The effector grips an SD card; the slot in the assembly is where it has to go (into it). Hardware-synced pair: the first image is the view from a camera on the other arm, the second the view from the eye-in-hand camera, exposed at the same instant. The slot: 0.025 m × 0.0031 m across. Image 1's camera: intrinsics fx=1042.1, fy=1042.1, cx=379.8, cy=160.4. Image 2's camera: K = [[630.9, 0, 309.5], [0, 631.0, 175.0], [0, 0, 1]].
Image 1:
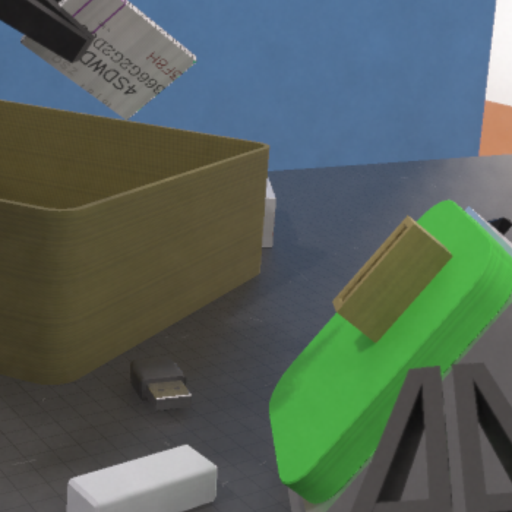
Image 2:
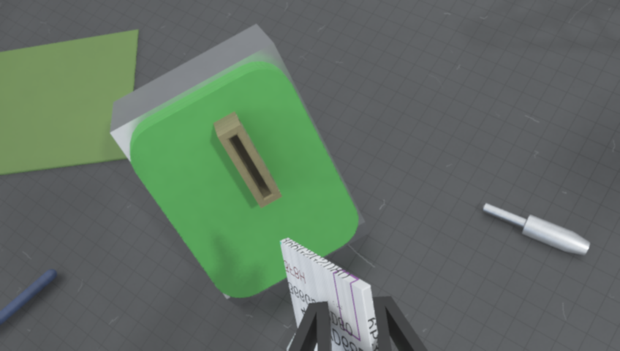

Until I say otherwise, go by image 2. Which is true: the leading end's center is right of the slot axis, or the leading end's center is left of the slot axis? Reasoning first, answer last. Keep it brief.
Leading end at (292,285), slot at (251,167)
Gap along the axis ≈ 69.3 mm
Pushed straight in, it lands at (247,169)
Its miss has a component of 4.3 px left
Scale that way ≈ 3.03 px/mm
Offset = 4.3 / 3.03 = 1.4 mm
Answer: Left
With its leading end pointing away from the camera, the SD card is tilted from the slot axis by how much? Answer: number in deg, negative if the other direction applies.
4
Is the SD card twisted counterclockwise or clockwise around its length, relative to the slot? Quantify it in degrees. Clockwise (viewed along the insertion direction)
19° clockwise
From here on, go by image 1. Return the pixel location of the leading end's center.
(161,89)
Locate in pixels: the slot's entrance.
(372,263)
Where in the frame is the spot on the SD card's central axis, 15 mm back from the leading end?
(113,52)
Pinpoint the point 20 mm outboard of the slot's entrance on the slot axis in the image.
(314,215)
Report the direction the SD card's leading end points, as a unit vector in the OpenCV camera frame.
[0.62, 0.53, 0.58]
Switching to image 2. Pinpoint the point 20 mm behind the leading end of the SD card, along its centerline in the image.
(340,318)
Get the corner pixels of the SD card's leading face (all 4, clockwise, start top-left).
(279,240), (287,237), (305,327), (298,330)
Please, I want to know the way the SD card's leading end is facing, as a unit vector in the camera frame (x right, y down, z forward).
[-0.51, -0.20, 0.83]
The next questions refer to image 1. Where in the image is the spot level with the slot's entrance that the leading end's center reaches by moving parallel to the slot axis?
(372,260)
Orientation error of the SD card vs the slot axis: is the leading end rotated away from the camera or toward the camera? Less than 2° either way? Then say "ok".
Away
